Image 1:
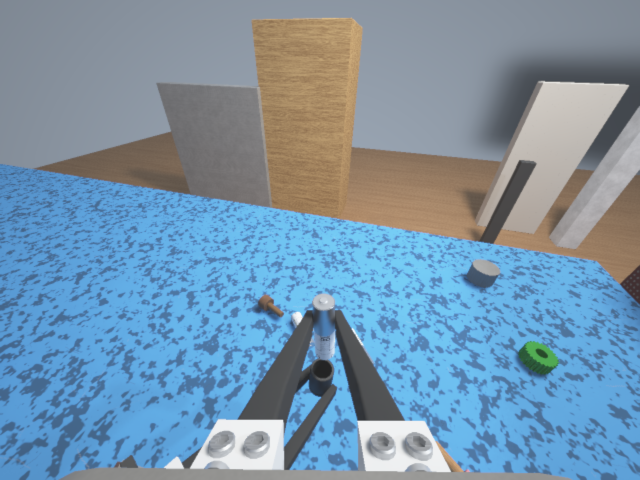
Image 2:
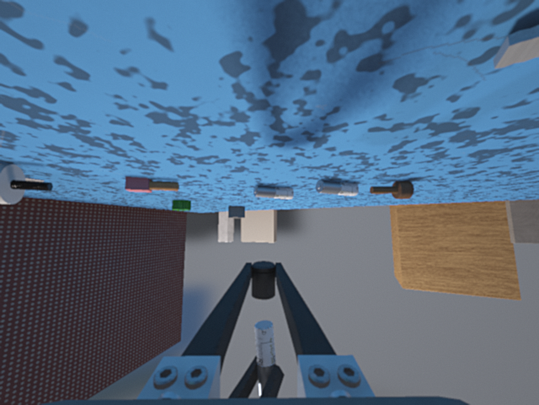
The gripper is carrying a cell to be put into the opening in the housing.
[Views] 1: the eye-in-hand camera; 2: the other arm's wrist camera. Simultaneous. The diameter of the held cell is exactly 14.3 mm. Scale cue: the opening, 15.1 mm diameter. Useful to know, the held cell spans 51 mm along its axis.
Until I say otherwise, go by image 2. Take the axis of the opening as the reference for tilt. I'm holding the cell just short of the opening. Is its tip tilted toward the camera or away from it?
Away from the camera.
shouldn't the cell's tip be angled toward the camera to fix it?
yes
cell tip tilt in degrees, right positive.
-5
